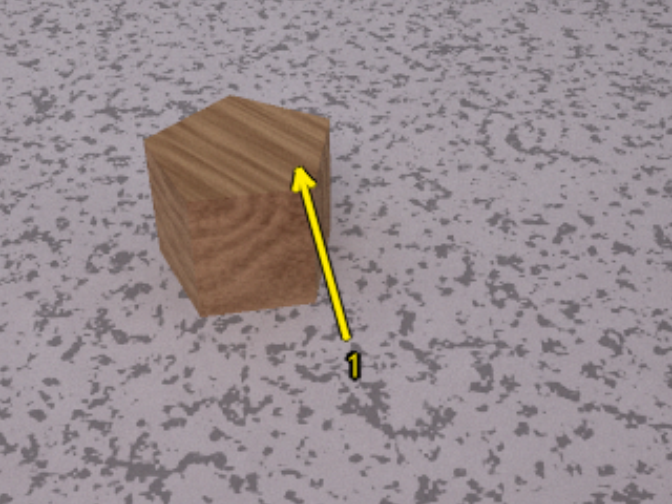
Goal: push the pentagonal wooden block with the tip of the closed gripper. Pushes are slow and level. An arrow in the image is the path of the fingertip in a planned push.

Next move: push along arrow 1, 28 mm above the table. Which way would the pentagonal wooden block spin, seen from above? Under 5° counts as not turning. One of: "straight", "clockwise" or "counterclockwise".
counterclockwise
